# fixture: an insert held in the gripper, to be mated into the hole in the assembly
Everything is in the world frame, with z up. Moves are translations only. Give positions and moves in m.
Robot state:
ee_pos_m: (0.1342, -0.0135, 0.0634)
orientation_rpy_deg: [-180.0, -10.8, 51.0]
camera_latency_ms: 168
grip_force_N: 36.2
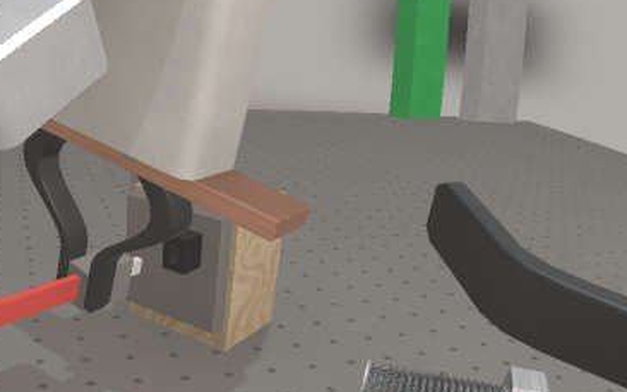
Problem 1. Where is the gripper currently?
(0.1342, -0.0135, 0.0634)
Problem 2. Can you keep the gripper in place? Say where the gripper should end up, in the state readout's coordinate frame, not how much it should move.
(0.1342, -0.0135, 0.0634)
